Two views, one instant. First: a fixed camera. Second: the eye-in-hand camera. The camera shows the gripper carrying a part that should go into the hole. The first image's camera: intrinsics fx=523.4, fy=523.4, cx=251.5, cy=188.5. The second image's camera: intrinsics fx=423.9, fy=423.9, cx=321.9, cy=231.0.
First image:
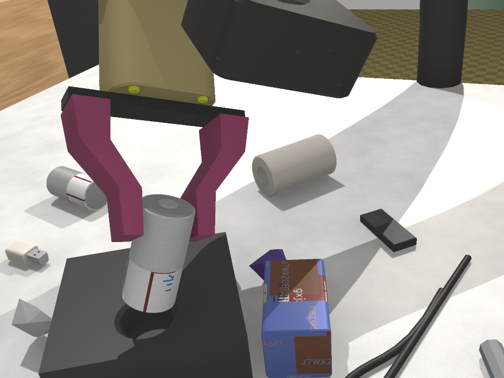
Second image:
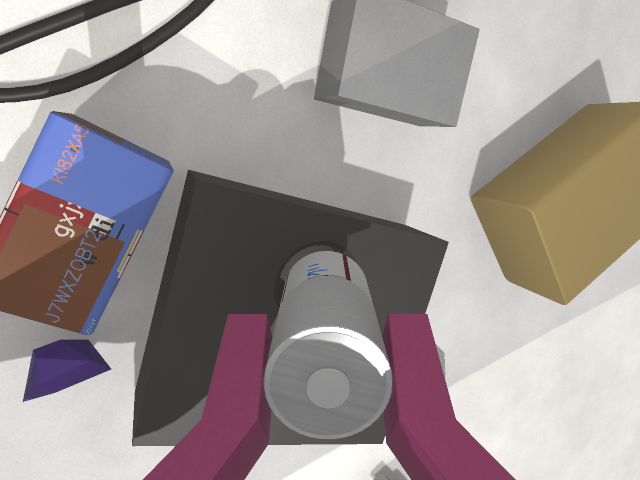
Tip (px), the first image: (148, 297)
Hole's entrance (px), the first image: (146, 315)
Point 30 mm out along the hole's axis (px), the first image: (134, 268)
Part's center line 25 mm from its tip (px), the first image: (158, 253)
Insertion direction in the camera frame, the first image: [0.09, 0.86, 0.50]
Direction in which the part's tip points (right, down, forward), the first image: [-0.24, 0.91, 0.33]
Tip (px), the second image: (326, 290)
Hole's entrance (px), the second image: (318, 285)
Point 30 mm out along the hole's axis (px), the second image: (357, 321)
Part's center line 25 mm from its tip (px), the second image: (326, 327)
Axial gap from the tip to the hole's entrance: 1.36 cm
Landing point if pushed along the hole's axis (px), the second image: (311, 276)
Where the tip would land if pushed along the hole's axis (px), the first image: (153, 318)
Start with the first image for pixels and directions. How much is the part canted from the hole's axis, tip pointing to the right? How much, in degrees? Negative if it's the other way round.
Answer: -21
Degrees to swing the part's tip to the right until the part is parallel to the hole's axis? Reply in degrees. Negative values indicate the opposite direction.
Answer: 21
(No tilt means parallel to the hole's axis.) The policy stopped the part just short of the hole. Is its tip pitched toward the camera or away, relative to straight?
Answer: Its tip is pitched toward the camera.
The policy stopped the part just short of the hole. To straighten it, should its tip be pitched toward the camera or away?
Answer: Its tip should be pitched away from the camera.
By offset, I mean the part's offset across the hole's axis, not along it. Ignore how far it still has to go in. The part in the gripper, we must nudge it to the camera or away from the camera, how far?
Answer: Away from the camera, 3.5 mm.
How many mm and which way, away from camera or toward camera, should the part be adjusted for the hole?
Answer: 3.5 mm away from the camera.
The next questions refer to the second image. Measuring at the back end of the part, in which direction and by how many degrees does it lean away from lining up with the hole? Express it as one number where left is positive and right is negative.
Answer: +22°
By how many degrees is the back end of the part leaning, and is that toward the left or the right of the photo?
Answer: 22°, toward the left.
